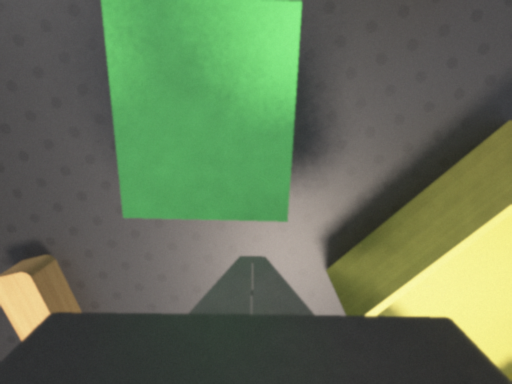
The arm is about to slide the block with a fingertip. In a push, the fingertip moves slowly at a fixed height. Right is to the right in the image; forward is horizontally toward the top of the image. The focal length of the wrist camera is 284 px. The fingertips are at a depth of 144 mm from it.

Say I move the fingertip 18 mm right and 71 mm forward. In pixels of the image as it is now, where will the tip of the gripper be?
[291, 120]

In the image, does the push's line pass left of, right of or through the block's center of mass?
Right of it

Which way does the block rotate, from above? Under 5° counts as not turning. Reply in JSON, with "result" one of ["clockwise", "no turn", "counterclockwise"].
{"result": "counterclockwise"}
